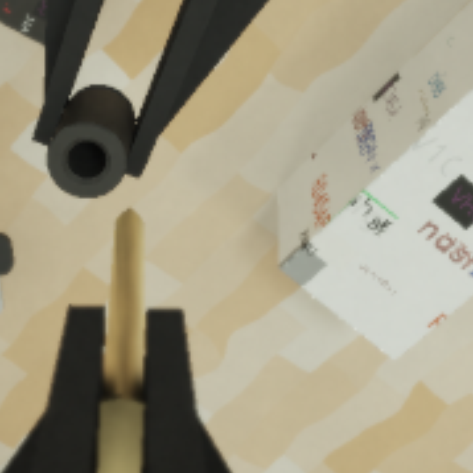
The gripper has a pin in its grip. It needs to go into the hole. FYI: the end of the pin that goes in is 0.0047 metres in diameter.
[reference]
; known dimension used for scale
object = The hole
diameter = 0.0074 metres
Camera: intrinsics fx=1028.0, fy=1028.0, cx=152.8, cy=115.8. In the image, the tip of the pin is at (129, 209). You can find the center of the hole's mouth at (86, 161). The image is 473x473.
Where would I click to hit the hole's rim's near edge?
(90, 143)
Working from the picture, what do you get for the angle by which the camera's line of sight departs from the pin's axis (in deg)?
22 deg
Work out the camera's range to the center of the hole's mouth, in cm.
19.3 cm
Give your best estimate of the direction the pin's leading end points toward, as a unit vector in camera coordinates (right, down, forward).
[-0.01, -0.28, 0.96]
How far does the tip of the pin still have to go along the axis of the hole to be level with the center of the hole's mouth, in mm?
19.7 mm
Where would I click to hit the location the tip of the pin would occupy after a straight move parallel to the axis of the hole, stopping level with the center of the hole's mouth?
(136, 169)
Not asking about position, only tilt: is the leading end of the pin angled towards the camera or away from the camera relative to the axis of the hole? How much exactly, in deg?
away, 1 deg
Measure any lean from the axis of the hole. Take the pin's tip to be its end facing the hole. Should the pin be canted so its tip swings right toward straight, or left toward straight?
Right
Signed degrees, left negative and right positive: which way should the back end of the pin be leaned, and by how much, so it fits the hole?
-3°
